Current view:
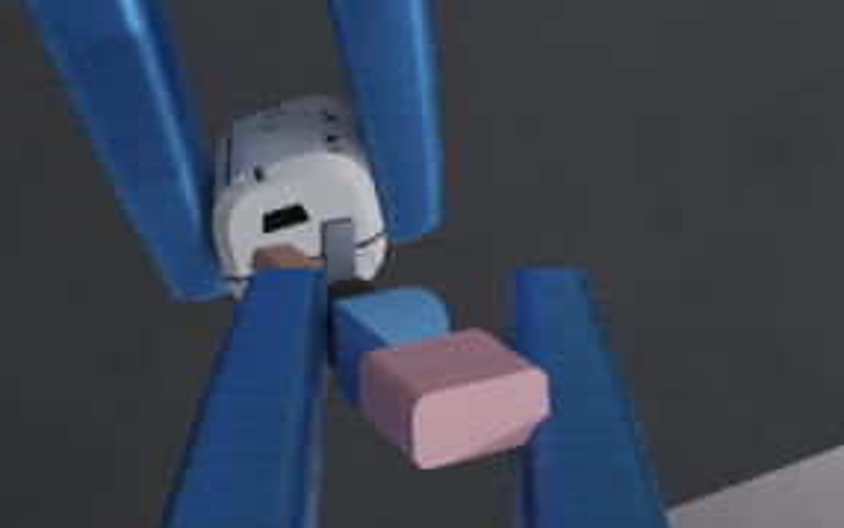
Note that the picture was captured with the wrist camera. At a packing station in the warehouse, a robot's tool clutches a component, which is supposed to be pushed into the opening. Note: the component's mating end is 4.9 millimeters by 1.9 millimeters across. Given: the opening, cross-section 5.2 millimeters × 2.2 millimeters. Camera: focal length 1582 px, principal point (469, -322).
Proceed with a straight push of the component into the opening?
No. Tilt the component's tail end 20° left and 4° farther from the camera, pivoting on its leading end. Turn it 13° counterclockwise, as seen from its tail end. Move the component 1.4 mm right and 0.9 mm farther from the camera. Then guide it straight in.
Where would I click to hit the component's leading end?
(272, 254)
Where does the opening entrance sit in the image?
(284, 218)
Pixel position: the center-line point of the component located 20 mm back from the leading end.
(351, 316)
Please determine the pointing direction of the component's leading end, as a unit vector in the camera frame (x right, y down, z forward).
[-0.46, 0.05, 0.89]
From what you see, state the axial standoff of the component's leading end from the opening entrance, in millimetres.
11.9
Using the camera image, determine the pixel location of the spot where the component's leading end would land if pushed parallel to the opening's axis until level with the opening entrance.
(270, 210)
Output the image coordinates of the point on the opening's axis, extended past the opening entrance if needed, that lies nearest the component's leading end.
(286, 262)
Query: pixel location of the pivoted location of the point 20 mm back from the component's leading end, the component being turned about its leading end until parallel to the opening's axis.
(274, 345)
